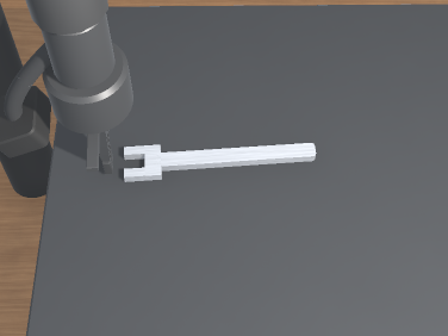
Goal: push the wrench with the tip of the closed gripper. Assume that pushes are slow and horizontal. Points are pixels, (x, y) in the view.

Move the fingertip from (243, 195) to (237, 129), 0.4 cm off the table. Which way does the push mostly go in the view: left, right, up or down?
up

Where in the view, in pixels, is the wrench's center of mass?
(211, 158)

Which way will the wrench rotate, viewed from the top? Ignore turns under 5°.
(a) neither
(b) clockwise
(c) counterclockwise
c
